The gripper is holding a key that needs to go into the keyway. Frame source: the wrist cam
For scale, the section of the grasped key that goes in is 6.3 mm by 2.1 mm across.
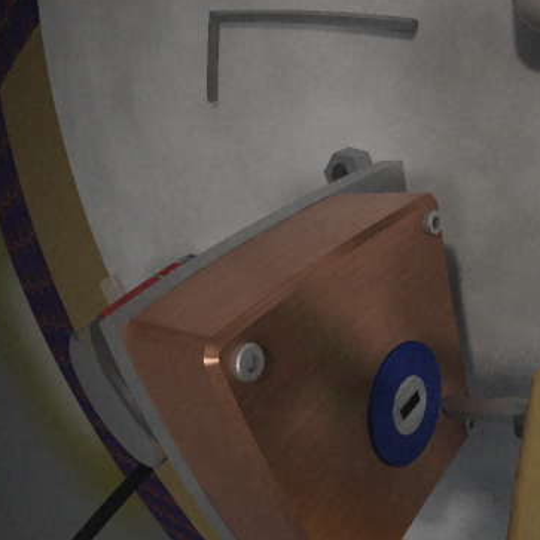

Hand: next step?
Swing the key's back end 6 deg down in the image and 5 deg away from the camera, pivoting on its tip. Shift the key 1.5 mm down in the image and 1.3 mm toward the camera. Then slide it straight in.

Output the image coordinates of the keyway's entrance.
[410, 405]

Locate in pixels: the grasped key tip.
[442, 404]

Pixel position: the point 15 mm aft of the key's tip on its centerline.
[507, 408]

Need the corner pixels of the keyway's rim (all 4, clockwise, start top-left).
[417, 389], [420, 400], [403, 421], [399, 410]

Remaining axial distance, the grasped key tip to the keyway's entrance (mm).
6.7 mm

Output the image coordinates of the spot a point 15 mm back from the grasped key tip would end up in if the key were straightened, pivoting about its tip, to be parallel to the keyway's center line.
[509, 417]
